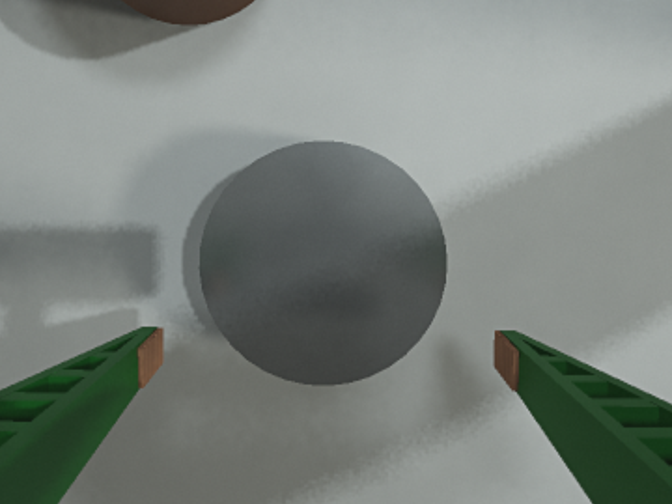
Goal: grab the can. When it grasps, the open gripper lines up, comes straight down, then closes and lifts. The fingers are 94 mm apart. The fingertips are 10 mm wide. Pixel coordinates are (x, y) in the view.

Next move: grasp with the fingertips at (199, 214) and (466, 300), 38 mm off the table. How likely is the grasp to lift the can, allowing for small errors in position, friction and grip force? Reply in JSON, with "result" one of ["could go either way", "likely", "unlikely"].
{"result": "unlikely"}
